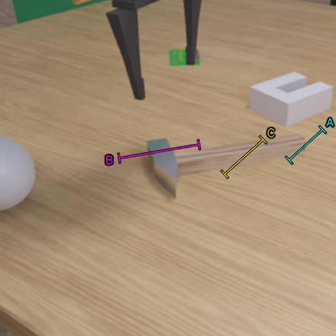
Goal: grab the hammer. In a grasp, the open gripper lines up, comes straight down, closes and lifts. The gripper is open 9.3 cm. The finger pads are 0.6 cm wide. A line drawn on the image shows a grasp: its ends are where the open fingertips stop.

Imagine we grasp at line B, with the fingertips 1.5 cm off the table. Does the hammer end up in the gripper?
Yes
